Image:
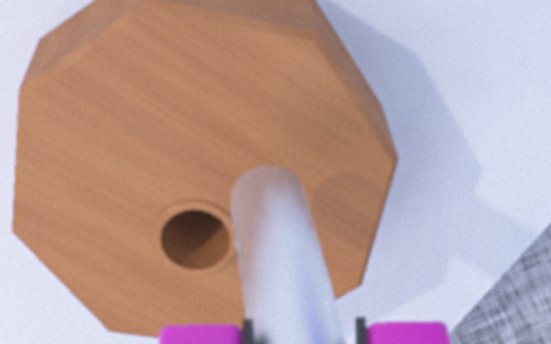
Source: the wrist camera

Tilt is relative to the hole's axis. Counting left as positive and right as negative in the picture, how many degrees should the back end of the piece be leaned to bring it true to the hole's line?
3°
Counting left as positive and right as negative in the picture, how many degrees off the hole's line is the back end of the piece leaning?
-3°
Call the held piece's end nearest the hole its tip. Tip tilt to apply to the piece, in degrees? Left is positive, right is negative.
-3°
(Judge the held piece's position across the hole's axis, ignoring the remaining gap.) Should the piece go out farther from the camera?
Yes
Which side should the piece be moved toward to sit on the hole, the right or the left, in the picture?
left
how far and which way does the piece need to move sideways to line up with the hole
16.0 mm left
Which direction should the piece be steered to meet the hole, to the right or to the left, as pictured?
It should be steered to the left.
